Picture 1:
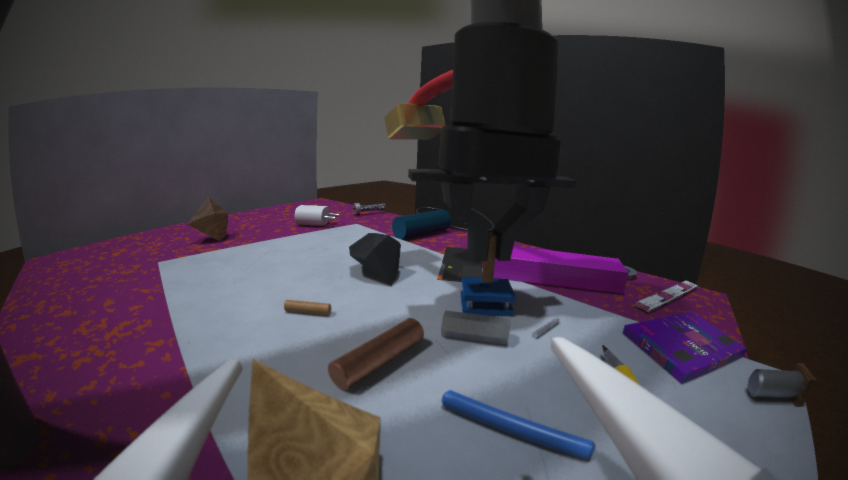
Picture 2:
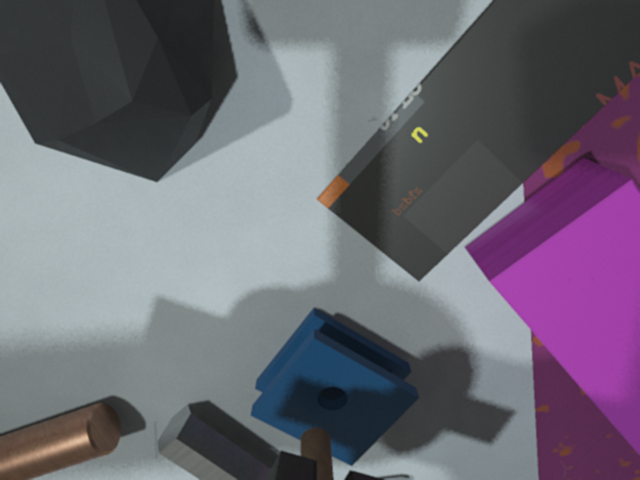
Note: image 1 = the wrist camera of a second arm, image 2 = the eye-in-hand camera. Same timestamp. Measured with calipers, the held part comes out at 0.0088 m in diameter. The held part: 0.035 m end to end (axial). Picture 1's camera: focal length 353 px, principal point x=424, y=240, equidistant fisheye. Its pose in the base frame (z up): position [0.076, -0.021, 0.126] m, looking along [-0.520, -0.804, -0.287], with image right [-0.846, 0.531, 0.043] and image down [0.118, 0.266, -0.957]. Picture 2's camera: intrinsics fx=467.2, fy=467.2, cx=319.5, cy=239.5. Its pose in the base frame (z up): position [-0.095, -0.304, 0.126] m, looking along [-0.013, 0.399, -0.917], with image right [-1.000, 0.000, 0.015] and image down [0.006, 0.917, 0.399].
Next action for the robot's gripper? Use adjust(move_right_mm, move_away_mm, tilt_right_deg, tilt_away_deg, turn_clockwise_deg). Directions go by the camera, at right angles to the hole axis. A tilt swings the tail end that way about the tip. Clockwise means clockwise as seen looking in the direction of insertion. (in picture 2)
adjust(5.4, -7.7, -2, 4, 0)
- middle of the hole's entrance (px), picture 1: x=484, y=285
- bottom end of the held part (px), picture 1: x=487, y=281
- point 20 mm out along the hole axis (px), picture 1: x=487, y=261
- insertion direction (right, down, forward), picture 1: [-0.04, 0.96, 0.29]
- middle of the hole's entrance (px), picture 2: x=332, y=398
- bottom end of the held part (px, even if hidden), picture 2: x=315, y=438
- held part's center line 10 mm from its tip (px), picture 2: x=316, y=465
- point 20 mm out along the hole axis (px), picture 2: x=335, y=453
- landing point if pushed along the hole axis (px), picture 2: x=315, y=418
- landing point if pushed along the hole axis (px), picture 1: x=486, y=290
